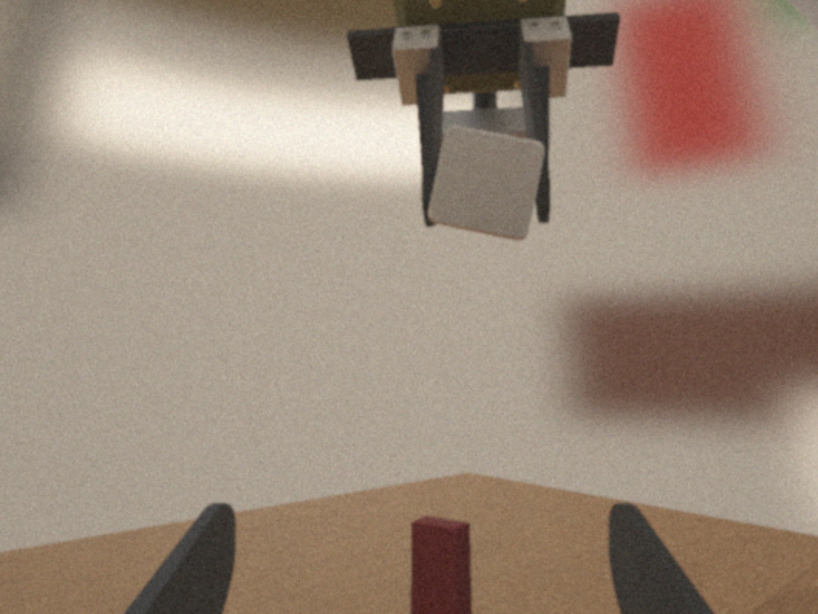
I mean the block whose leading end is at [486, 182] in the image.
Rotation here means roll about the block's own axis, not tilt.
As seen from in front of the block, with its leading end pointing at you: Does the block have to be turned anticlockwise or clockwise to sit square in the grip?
Anticlockwise
